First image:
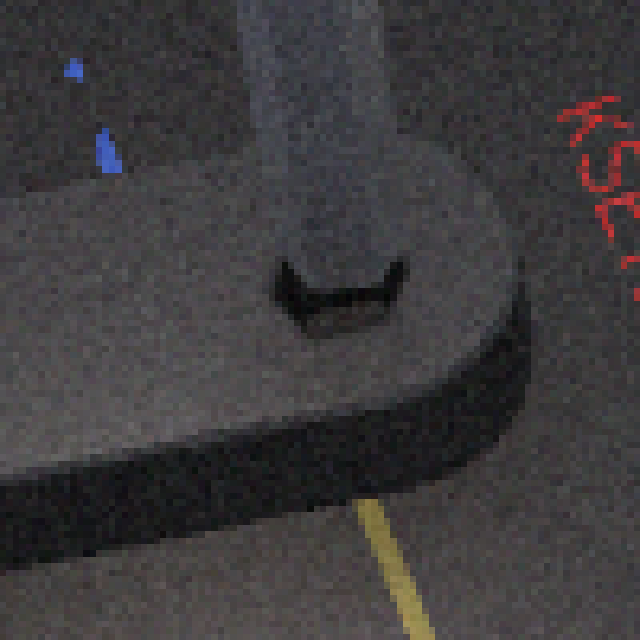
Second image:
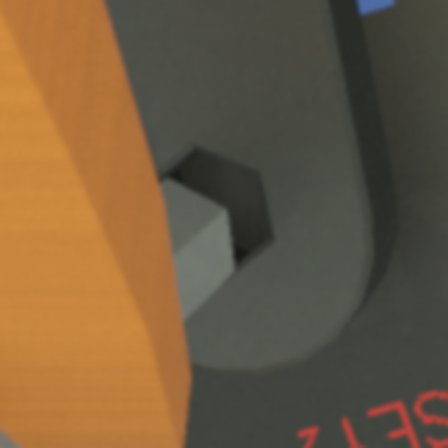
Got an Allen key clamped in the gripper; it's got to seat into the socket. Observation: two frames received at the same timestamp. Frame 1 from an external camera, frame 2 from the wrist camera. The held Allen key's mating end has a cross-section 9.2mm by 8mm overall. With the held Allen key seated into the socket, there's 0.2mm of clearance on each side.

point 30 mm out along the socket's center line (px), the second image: [100, 287]
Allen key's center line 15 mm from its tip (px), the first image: [325, 125]
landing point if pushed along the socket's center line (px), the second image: [197, 226]
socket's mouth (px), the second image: [207, 214]
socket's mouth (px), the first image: [337, 277]
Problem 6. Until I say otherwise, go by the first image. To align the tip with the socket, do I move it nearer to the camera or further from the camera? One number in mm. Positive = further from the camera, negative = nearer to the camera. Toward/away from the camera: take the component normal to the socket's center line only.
1.0
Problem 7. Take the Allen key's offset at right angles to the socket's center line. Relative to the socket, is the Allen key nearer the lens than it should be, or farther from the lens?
Nearer
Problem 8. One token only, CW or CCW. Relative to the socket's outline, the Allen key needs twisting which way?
CCW
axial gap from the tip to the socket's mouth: 5.9 mm
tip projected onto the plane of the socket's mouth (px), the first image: [352, 286]
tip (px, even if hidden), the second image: [178, 239]
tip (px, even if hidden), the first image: [342, 242]
